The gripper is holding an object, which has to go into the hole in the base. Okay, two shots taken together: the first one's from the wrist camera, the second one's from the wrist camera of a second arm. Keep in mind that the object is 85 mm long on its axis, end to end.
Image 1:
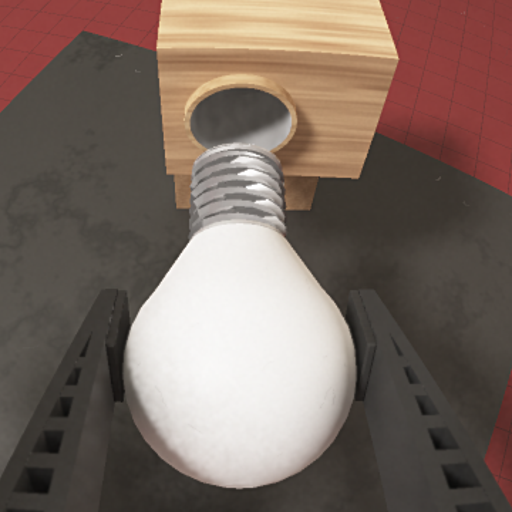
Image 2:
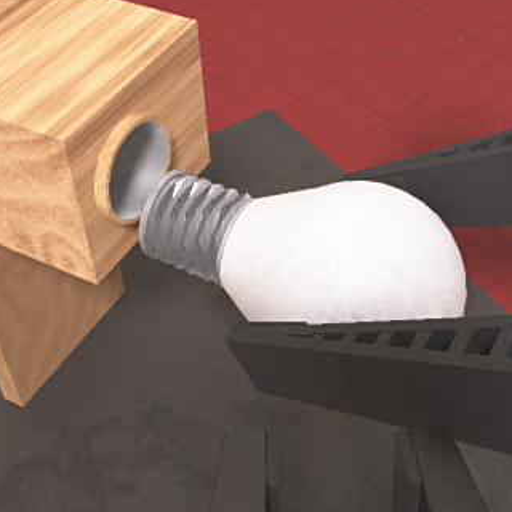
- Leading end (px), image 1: x=237, y=169
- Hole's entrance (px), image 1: x=240, y=124
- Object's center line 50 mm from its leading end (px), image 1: x=239, y=338
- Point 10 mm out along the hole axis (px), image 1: x=241, y=151
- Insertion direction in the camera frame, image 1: [0.00, -0.91, 0.41]
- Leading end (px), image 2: x=163, y=212
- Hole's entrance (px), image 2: x=139, y=170
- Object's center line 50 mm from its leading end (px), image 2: x=327, y=277
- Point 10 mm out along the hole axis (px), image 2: x=171, y=181
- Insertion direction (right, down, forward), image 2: [-0.88, -0.33, 0.36]
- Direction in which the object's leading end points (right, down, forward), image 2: [-0.87, -0.35, 0.34]
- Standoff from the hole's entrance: 6 mm
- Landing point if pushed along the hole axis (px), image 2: x=144, y=205
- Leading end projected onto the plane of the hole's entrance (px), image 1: x=236, y=152
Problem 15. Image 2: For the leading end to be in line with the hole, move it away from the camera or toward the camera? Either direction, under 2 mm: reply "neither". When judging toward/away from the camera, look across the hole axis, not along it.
Toward
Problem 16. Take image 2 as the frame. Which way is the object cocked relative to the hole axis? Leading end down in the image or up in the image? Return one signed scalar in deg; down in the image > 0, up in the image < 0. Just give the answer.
-2
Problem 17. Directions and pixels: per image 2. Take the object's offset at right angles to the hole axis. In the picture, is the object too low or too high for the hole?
It's too low in the picture.
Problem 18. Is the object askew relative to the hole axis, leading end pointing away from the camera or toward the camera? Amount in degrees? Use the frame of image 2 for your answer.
Toward, 1°
